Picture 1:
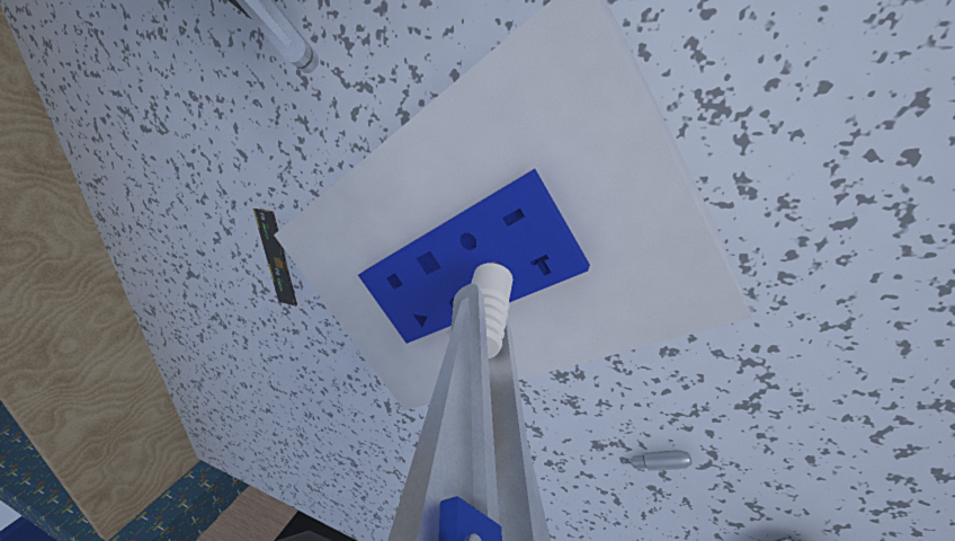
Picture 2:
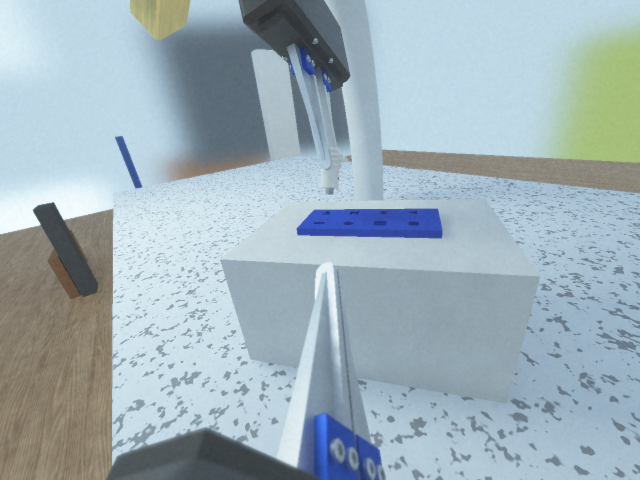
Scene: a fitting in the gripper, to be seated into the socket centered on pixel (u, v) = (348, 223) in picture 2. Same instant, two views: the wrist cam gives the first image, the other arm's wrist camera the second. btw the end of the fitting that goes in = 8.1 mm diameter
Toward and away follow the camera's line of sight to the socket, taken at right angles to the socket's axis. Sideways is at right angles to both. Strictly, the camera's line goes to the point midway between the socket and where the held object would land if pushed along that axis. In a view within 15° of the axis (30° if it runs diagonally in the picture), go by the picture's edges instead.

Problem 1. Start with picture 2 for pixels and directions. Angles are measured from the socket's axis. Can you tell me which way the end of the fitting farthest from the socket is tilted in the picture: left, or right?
Right
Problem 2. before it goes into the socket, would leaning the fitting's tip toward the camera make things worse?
yes
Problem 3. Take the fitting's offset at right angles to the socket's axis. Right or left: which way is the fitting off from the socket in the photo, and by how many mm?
Left, 15.8 mm
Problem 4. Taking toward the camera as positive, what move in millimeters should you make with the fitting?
17.2 mm
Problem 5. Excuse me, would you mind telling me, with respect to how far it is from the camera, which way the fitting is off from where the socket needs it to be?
Too far from the camera
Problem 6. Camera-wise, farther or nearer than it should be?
Farther
